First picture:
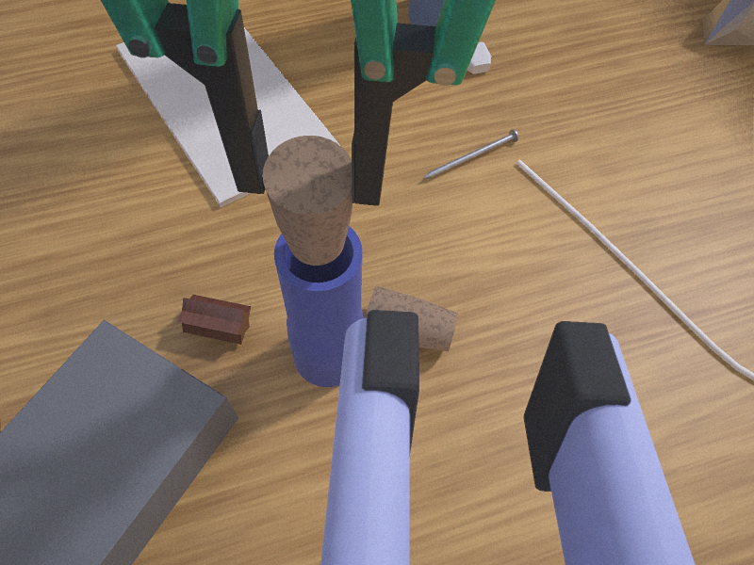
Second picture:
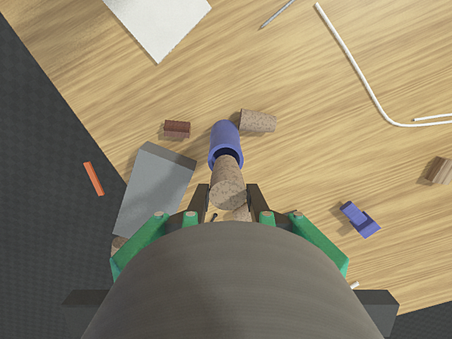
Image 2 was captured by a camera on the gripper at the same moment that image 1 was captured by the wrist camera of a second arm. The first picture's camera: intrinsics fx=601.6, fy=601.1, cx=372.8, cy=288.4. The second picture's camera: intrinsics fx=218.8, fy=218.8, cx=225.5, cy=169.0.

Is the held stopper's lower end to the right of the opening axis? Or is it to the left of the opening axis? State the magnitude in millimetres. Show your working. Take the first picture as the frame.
Tip at (316, 239), opening at (318, 252)
Gap along the axis ≈ 8.5 mm
Pushed straight in, it lands at (318, 252)
Its miss has a component of 0.4 px to the left
Scale that way ≈ 2.84 px/mm
Offset = 0.4 / 2.84 = 0.1 mm
Final answer: Left, 0.1 mm

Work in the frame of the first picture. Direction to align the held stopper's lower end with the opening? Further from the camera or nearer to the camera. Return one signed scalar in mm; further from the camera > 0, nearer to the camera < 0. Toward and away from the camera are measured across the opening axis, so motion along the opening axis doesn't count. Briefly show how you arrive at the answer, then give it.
The first picture: tip at (316, 239), opening at (318, 252)
The second picture: tip at (225, 165), opening at (225, 160)
Let g be the gap along the axis, d the offset away from the first picture's camera, and s the offset to the right in the first picture
s ≈ -0.1 mm
In the first picture it looks 4.2 mm out along the axis: 0.53 g + 0.85 d = 4.2
In the second picture it looks 3.4 mm out along the axis: 0.37 g - 0.91 d - 0.19 s = 3.4
Solving: g = 8.4 mm, d = -0.3 mm
Final answer: 0.3

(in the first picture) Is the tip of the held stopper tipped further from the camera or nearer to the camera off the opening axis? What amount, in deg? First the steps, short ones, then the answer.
If it were straight, the held stopper would be seen about 33° from end-on
It's seen about 26° from end-on
Its rear end leans 33 - 26 = 7° nearer to the camera, so its tip points further from the camera
Final answer: Further, 7°

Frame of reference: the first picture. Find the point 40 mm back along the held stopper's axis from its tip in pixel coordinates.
(309, 176)

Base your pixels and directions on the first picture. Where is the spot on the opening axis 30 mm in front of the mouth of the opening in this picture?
(313, 201)

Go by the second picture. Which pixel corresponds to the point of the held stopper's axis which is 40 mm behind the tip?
(227, 194)

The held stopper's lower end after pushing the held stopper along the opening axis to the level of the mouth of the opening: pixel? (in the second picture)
(225, 161)
